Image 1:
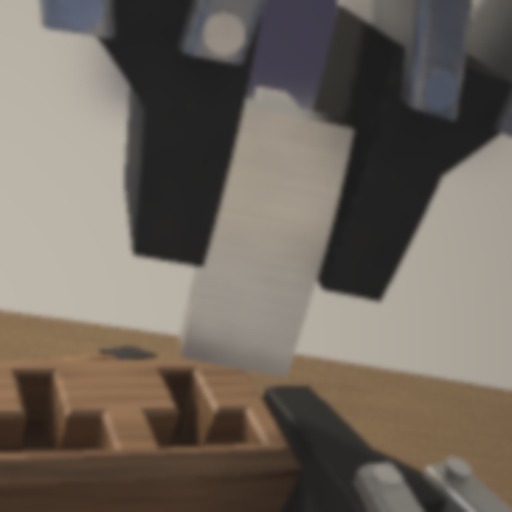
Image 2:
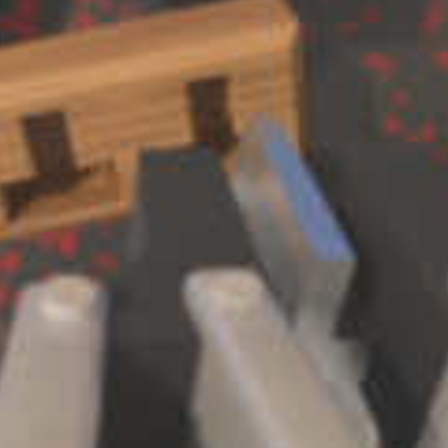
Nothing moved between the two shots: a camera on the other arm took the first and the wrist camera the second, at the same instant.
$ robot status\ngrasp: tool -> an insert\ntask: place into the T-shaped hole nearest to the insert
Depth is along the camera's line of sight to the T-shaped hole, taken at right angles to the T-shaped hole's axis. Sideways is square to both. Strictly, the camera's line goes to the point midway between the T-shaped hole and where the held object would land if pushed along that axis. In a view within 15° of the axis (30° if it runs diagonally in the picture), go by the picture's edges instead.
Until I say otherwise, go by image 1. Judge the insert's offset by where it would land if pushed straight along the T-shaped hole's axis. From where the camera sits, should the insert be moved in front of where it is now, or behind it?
in front
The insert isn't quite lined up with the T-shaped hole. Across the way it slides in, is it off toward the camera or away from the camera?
away
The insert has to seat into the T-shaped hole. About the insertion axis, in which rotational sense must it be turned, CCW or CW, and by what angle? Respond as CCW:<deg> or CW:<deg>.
CCW:19
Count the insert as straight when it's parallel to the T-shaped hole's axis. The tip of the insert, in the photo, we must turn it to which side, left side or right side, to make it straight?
left
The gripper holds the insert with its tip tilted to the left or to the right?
The tip is tilted to the right.
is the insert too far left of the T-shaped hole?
no
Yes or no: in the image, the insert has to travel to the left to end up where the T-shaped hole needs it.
Yes
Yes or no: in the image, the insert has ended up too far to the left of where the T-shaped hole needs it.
No
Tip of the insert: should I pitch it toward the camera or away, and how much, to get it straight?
Away, 2°
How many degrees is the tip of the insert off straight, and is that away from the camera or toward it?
2°, toward the camera
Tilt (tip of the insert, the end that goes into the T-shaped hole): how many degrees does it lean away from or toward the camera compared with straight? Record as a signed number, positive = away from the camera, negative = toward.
-2°
